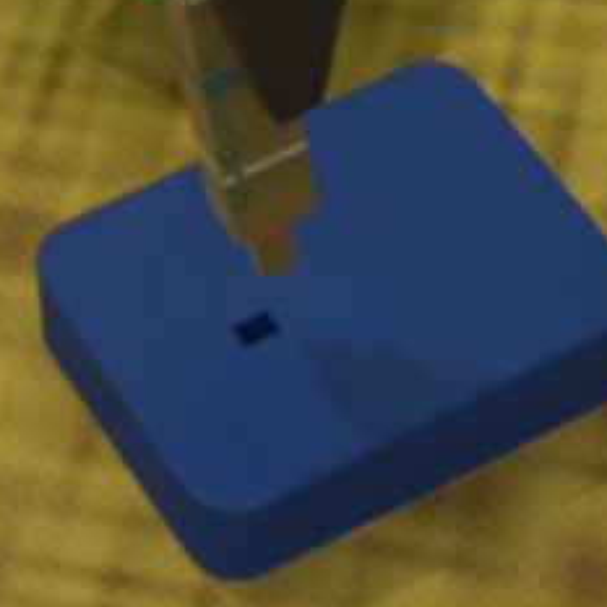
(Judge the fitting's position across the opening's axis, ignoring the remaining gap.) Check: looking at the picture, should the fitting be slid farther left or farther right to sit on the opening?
Farther left

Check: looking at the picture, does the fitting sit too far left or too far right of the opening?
Too far right

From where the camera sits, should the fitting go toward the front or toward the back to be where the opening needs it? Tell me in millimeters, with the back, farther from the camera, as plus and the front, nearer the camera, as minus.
-1.0 mm

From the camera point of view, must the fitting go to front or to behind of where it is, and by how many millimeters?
To front, 1.0 mm

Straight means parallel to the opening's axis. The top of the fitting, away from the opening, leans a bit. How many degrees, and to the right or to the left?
7° to the left

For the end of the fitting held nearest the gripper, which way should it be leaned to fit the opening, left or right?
right

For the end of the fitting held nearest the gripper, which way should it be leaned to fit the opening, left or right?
right
